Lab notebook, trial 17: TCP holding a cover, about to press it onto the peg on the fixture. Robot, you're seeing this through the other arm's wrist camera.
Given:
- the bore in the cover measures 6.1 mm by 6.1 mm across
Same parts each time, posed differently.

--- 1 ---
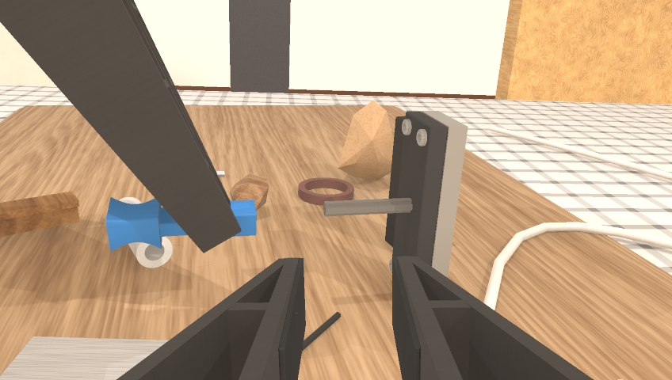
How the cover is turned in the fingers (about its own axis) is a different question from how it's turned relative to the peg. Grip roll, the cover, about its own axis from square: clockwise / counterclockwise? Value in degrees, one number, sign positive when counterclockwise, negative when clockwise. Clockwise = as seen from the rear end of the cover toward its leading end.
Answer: -22
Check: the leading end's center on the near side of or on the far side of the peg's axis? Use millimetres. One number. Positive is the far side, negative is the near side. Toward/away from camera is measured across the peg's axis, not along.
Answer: -1.3
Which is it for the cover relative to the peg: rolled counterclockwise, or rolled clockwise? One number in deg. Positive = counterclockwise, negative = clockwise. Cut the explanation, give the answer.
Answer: -13
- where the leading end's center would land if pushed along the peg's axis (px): (325, 214)

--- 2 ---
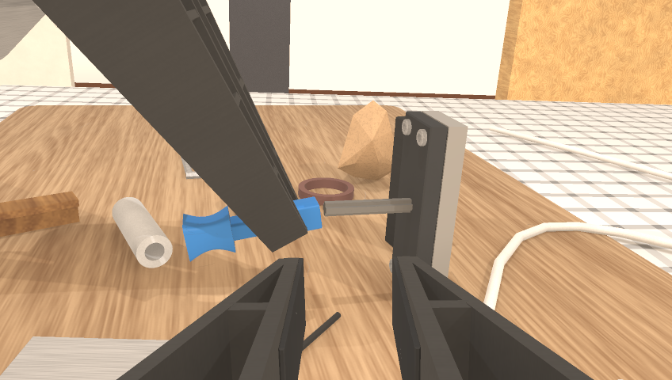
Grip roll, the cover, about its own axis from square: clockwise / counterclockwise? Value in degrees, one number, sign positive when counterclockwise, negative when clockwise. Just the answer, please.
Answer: -1
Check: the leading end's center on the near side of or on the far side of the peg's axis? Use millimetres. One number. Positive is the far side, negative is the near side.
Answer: +1.7
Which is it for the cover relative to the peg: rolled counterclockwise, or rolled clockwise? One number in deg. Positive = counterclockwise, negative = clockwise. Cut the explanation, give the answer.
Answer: 0
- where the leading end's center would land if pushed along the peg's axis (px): (323, 211)

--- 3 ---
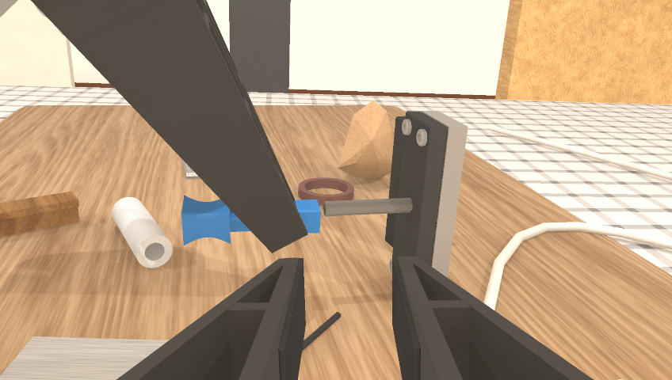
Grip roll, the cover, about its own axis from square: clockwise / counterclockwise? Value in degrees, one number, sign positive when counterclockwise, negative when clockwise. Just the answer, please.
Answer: 0
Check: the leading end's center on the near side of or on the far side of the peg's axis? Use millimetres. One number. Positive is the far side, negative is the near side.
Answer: +1.1
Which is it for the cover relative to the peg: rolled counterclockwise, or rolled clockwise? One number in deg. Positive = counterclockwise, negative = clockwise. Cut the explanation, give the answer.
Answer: -6
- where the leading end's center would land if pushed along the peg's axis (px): (324, 215)

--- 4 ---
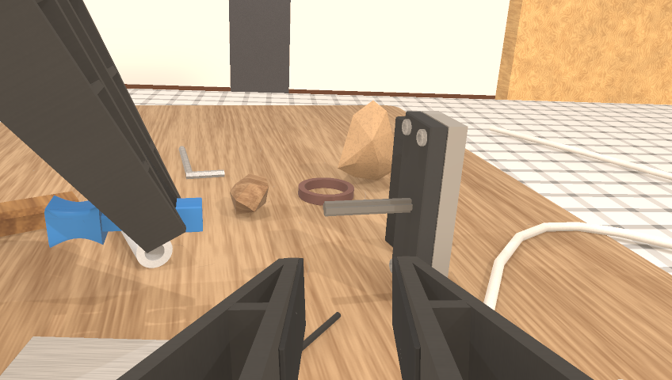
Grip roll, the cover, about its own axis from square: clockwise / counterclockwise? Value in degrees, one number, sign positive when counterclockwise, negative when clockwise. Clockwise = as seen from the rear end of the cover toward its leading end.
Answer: 0
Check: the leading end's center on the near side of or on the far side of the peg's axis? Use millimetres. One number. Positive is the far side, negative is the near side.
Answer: 0.0
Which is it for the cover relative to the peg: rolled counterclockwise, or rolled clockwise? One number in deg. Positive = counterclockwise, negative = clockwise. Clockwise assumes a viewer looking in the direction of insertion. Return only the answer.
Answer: 0
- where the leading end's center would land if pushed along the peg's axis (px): (324, 208)

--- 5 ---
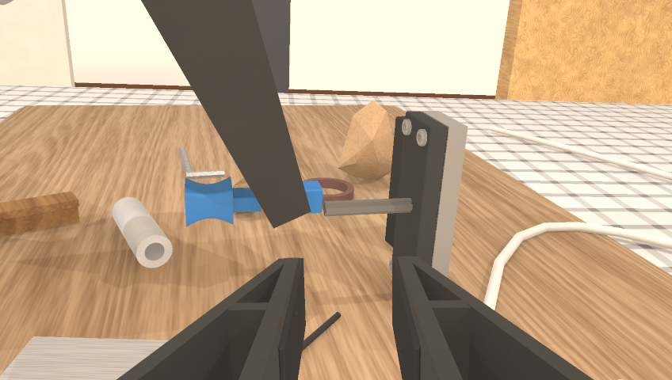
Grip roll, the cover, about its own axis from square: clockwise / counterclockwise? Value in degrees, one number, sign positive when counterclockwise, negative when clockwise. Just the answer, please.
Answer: -8
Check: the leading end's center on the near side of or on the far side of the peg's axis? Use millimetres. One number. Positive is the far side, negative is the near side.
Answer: +1.6
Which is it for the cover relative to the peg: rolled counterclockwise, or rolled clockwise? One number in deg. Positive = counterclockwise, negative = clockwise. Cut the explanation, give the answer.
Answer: -2
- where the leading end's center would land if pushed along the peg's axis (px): (323, 196)

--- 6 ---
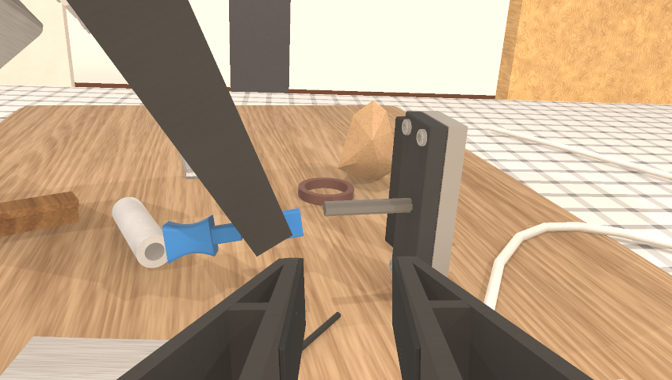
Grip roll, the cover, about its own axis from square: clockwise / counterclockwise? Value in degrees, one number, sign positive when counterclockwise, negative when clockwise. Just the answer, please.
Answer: 0
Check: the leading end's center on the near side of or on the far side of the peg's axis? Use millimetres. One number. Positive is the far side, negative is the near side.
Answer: +2.1
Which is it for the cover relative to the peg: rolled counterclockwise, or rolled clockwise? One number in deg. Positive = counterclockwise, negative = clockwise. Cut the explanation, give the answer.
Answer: +17
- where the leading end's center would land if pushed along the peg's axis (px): (323, 220)

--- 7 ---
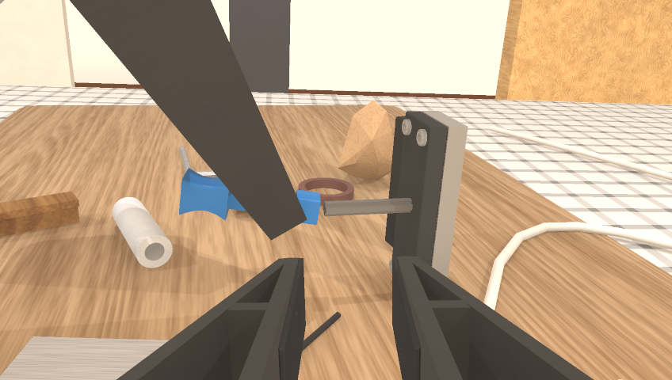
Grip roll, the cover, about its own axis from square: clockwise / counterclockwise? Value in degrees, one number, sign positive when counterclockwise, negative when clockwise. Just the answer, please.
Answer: -1
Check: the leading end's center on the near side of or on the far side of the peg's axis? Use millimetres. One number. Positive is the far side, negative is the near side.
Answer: -1.8
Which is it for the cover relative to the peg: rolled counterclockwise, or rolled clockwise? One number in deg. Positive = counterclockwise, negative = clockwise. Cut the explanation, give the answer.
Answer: 0
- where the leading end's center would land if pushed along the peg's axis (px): (325, 208)

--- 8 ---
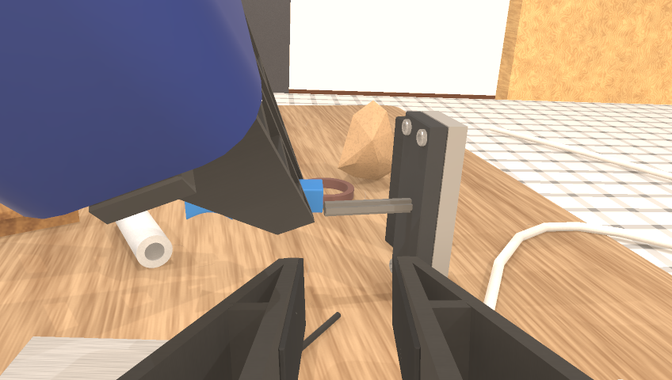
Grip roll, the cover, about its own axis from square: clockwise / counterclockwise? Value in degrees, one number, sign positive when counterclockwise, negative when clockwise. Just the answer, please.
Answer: +33
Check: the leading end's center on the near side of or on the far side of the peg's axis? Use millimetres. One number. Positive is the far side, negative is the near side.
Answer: -2.0
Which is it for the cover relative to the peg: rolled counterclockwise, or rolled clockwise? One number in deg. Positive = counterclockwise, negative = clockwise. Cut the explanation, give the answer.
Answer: -5
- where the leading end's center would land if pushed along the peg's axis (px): (325, 195)
